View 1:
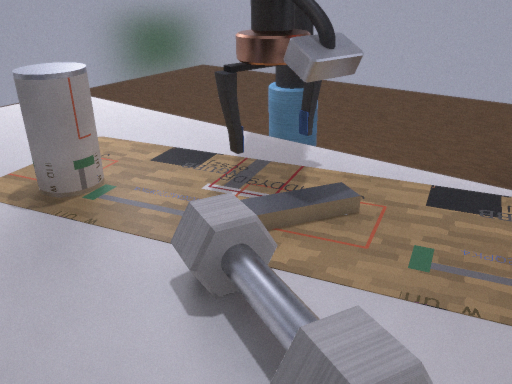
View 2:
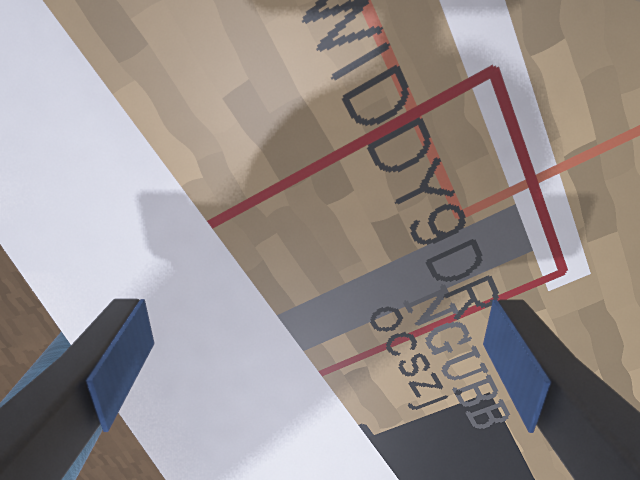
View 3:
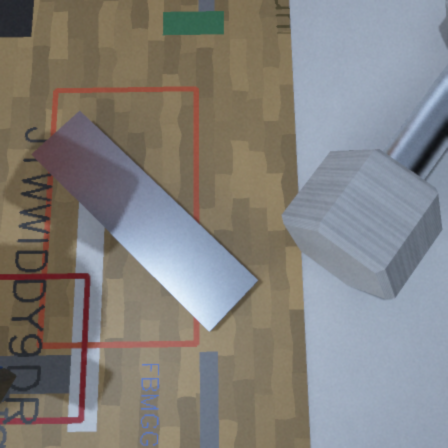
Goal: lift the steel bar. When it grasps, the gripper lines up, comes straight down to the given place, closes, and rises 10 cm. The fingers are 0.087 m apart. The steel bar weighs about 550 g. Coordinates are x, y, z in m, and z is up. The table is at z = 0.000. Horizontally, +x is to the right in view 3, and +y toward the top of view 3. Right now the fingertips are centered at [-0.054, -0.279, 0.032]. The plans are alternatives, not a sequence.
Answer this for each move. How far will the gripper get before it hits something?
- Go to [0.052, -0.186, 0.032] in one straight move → All the way
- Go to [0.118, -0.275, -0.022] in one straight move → About 0.109 m
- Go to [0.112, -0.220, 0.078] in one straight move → All the way
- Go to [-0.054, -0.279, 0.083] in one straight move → All the way
